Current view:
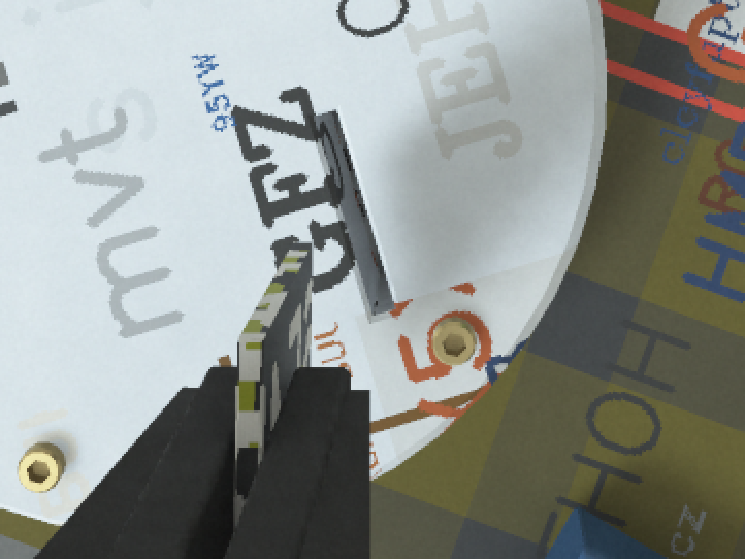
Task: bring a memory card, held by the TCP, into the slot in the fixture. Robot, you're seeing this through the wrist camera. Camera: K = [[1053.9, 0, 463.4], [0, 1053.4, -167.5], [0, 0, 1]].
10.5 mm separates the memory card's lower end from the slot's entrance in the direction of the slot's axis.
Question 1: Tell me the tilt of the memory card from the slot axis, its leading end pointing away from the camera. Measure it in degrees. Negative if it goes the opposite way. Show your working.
Leading end at x=301, y=356
10 mm back along its center line: x=287, y=392
If it were straight, that would be at x=286, y=404
The difference has a component of 12.0 px nearer to the camera
At about 10.17 px/mm, that's 12.0 / 10.17 = 1.2 mm
Its tail end leans asin(1.2 / 10) = 7° that way, so its leading end points further from the camera
Answer: 7
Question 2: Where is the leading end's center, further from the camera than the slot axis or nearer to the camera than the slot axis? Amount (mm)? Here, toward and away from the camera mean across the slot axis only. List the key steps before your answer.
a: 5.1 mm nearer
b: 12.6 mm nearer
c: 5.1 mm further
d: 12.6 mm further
Leading end at x=301, y=356, slot at x=354, y=214
Gap along the axis ≈ 10.5 mm
Pushed straight in, it lands at x=314, y=314
Its miss has a component of 107.1 px further from the camera
Scale that way ≈ 8.47 px/mm
Offset = 107.1 / 8.47 = 12.6 mm
Answer: d
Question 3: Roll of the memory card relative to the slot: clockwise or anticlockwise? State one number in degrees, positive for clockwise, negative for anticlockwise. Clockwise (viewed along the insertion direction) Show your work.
Across its leading end, its midline runs from x=291, y=356 to x=311, y=356
Matched to the slot, that would run from x=292, y=359 to x=310, y=353
So it's rolled about 17° clockwise
Answer: 17
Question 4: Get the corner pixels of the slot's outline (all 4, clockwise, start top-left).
x=312, y=117, x=336, y=110, x=395, y=311, x=372, y=318
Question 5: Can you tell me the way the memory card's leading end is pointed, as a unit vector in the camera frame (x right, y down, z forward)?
[-0.02, 0.14, 0.99]
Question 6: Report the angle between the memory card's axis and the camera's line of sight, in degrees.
20°
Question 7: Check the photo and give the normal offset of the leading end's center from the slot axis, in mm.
12.7 mm
